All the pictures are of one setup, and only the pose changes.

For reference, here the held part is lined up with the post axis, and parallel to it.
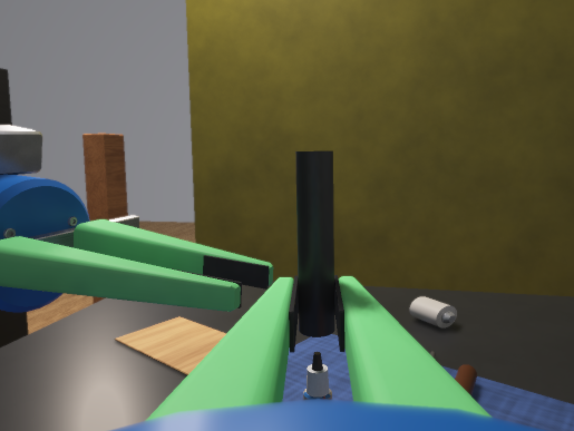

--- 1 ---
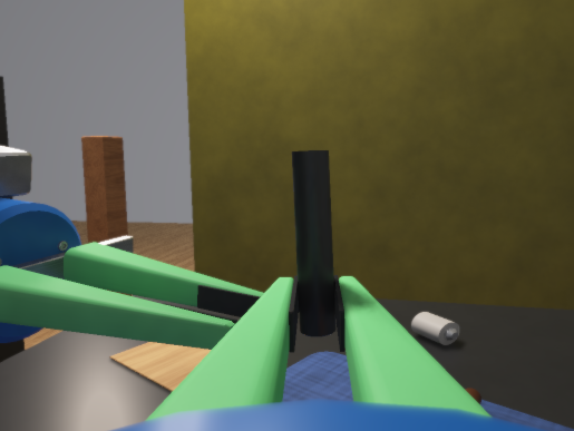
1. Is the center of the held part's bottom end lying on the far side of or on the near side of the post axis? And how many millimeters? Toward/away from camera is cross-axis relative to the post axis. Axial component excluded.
9.5 mm to the far side
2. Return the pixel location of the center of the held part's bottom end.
(317, 330)
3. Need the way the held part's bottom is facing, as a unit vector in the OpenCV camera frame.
[0.04, 1.00, 0.07]
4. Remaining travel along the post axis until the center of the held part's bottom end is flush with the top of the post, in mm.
18.3 mm

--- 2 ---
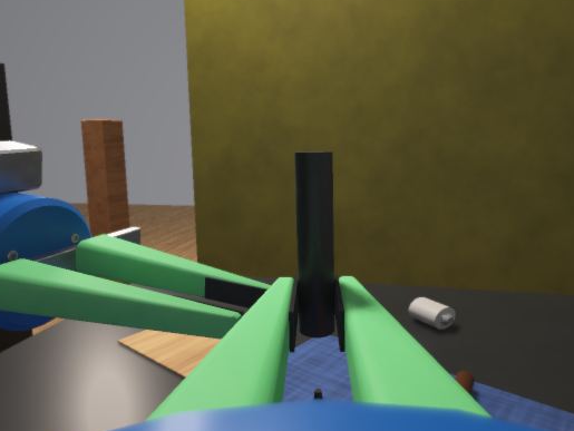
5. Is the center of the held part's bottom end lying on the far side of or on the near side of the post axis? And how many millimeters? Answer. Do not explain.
0.3 mm to the near side
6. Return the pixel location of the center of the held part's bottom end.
(317, 330)
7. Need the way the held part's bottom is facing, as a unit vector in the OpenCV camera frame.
[0.02, 0.99, 0.13]
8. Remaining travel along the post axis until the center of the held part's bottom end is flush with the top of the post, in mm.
20.1 mm

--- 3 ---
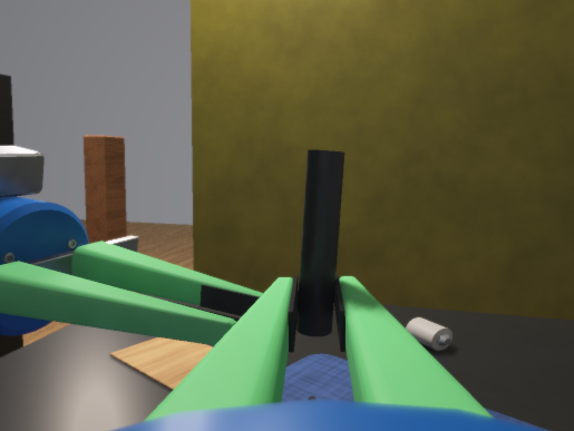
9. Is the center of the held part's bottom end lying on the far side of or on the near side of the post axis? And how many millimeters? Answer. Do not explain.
0.1 mm to the far side
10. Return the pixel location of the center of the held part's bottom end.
(313, 330)
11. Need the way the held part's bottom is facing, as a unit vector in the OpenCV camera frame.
[-0.07, 1.00, 0.06]
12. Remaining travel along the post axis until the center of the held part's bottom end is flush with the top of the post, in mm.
21.5 mm

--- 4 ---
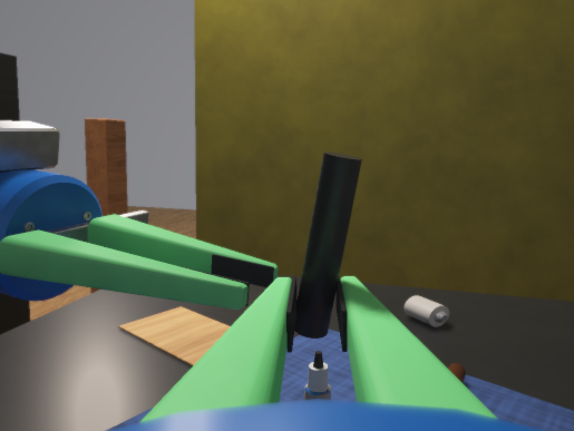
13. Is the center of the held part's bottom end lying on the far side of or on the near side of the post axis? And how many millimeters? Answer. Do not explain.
11.0 mm to the near side
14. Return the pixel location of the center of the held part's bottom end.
(310, 329)
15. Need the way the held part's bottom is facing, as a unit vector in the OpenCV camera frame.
[-0.17, 0.97, 0.20]
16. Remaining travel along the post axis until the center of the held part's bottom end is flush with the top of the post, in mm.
12.6 mm

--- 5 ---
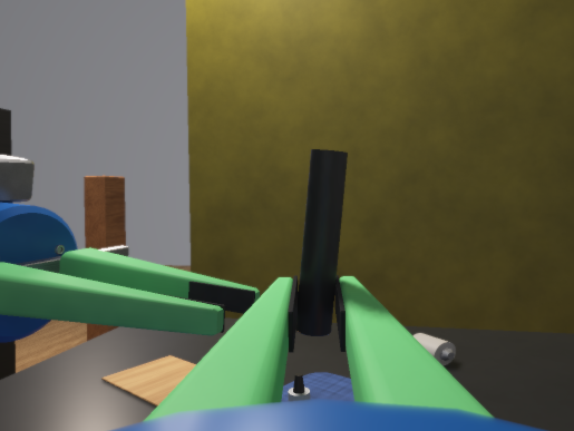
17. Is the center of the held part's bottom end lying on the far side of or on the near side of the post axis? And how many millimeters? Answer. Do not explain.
4.0 mm to the far side
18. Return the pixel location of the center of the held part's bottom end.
(313, 330)
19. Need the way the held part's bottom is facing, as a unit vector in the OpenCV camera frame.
[-0.09, 1.00, 0.04]
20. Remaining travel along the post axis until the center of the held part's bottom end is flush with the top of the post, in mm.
11.9 mm

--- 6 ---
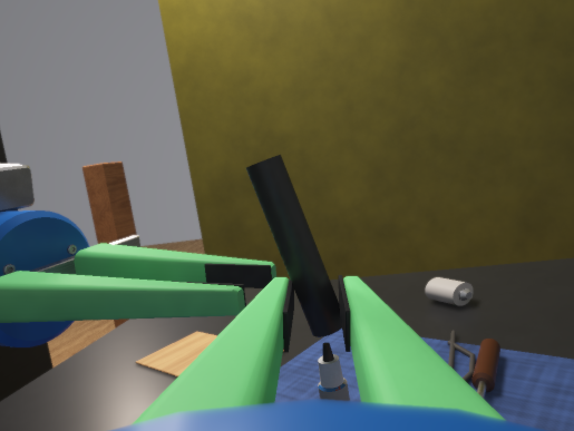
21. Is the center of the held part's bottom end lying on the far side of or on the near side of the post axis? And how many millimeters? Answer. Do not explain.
2.4 mm to the far side
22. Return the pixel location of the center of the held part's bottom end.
(329, 328)
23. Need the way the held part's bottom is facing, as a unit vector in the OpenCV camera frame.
[0.36, 0.93, 0.09]
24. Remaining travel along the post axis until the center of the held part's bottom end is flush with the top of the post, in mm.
3.7 mm

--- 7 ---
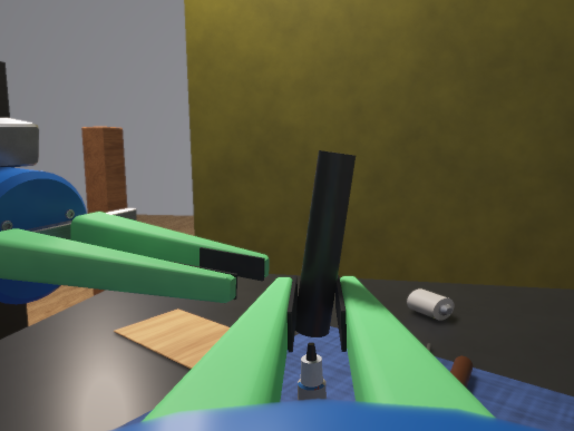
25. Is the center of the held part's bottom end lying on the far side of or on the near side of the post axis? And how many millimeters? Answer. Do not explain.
1.3 mm to the near side
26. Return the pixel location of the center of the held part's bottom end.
(311, 330)
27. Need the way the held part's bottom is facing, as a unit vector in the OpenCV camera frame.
[-0.14, 0.98, 0.11]
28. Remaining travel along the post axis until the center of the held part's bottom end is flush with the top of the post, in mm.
5.0 mm
